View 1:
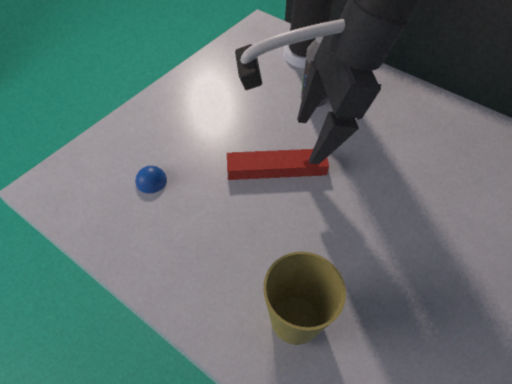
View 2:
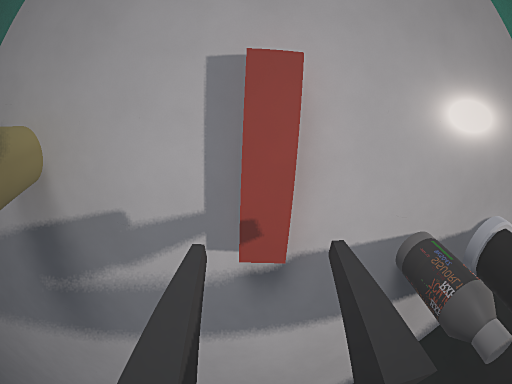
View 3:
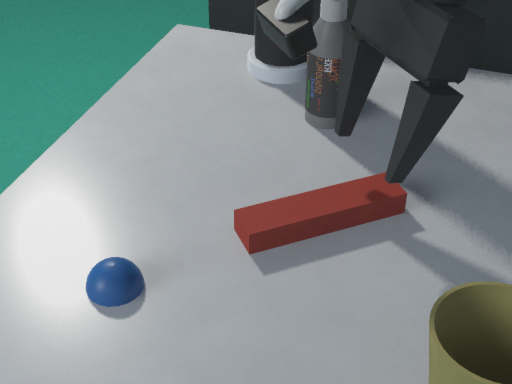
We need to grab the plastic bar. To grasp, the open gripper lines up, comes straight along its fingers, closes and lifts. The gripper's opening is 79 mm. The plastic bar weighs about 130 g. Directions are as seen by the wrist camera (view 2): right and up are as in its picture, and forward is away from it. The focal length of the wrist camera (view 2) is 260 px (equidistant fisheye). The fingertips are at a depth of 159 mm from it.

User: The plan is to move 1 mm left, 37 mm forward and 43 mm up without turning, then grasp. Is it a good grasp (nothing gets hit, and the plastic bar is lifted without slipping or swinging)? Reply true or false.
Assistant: true

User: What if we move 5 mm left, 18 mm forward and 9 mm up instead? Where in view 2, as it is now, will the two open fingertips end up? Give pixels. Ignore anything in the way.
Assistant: [203, 232] and [316, 229]

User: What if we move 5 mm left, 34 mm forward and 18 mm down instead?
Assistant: [208, 263] and [310, 261]

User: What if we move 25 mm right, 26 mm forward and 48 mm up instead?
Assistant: [246, 175] and [352, 174]
